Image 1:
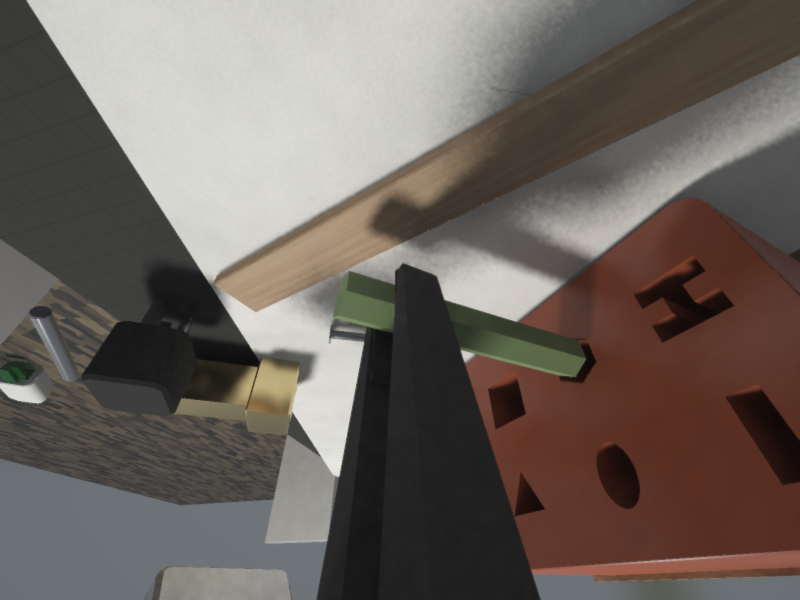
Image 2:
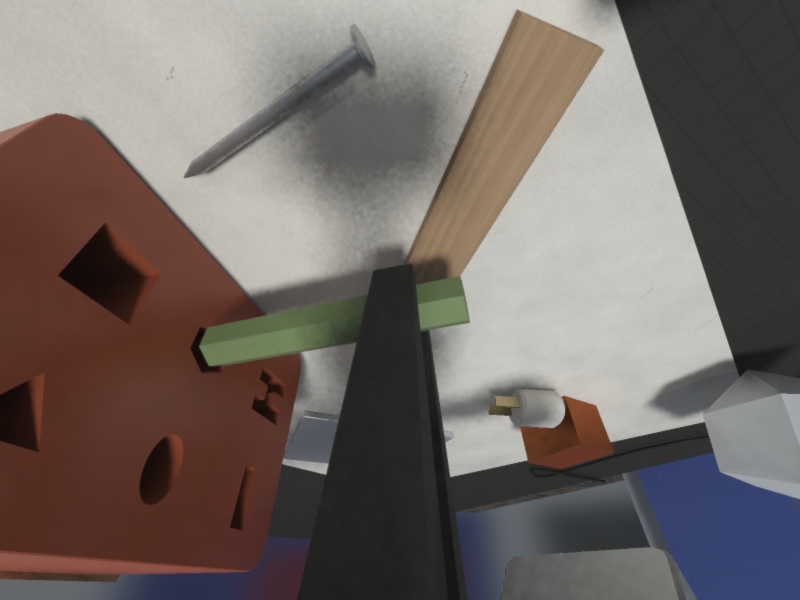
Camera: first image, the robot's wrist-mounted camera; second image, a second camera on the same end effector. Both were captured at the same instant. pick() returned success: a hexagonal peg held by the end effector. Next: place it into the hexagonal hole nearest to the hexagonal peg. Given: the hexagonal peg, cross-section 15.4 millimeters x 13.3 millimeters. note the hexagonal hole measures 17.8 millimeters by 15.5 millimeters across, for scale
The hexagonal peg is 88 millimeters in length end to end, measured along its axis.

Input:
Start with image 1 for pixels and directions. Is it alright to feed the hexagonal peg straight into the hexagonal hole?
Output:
Yes. It's lined up and straight, so slide it straight in.
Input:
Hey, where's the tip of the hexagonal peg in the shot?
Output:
(568, 358)
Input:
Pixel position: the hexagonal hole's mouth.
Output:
(573, 360)
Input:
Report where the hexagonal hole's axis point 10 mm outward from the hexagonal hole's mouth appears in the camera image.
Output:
(553, 354)
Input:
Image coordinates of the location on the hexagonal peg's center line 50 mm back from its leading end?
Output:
(453, 326)
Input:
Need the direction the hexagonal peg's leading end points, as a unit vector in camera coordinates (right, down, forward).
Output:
[0.91, 0.26, 0.32]
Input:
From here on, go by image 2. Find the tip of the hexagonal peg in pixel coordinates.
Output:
(216, 346)
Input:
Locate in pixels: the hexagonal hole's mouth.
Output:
(211, 349)
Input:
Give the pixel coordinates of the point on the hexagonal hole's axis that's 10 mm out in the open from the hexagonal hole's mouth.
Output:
(236, 345)
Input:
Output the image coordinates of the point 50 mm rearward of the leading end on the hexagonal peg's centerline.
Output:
(346, 322)
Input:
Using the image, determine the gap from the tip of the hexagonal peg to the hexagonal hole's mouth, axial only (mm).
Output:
2.0 mm
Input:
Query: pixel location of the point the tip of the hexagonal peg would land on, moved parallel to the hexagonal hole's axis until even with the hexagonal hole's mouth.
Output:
(211, 347)
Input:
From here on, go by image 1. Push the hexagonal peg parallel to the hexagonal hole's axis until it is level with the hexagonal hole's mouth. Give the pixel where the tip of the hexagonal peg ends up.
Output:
(572, 359)
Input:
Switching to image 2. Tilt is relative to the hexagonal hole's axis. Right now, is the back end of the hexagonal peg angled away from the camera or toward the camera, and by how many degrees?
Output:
Toward the camera, 1.7 degrees
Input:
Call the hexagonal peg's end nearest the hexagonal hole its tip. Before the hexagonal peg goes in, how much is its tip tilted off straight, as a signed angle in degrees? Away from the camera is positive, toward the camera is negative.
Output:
+1.7°
